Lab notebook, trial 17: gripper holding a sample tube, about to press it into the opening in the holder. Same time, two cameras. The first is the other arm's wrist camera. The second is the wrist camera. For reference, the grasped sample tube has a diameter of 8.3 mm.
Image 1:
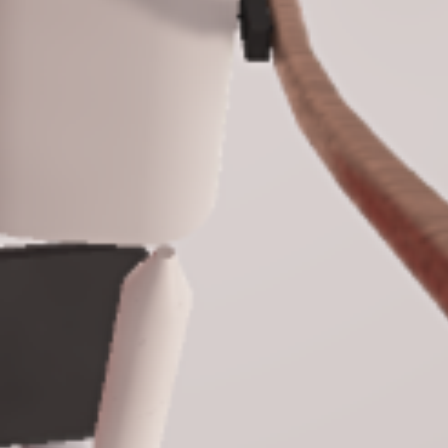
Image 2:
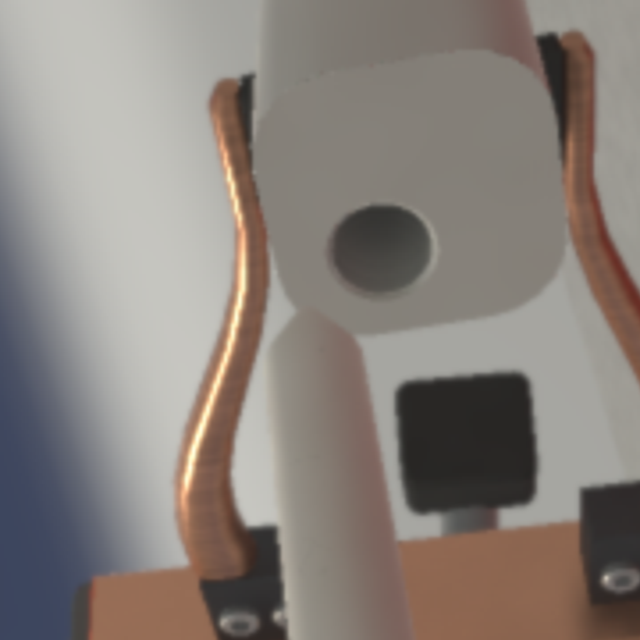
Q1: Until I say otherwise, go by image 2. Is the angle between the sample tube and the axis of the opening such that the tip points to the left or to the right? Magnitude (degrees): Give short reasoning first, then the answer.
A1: Tip at [307, 315]
30 mm back along its center line: [338, 545]
If it were straight, that would be at [307, 547]
The difference has a component of 31.2 px to the right
At about 14.14 px/mm, that's 31.2 / 14.14 = 2.2 mm
Its rear end leans asin(2.2 / 30) = 4° that way, so its tip points to the left
Answer: left, 4°

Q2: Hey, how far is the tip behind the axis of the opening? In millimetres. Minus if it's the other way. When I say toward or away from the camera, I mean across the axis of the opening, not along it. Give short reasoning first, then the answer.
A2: Tip at [307, 315], opening at [382, 252]
Gap along the axis ≈ 19.2 mm
Pushed straight in, it lands at [306, 204]
Its miss has a component of 50.4 px toward the viewer
Scale that way ≈ 9.38 px/mm
Offset = 50.4 / 9.38 = 5.4 mm
Answer: -5.4
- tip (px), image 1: [165, 251]
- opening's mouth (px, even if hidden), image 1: [118, 175]
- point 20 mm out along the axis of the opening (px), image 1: [109, 297]
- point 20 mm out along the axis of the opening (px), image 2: [390, 370]
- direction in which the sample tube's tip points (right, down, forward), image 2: [-0.09, -0.66, 0.74]
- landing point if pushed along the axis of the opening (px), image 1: [176, 134]

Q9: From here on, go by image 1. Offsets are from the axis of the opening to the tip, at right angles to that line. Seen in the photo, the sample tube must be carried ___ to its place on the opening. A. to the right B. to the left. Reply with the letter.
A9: B

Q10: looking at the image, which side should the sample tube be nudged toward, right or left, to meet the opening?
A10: left

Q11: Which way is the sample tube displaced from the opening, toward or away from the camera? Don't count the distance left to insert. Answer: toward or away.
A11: away

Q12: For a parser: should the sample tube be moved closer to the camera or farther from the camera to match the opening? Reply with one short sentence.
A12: It should be moved closer to the camera.

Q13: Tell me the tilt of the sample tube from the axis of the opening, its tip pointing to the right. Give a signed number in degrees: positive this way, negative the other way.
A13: 4
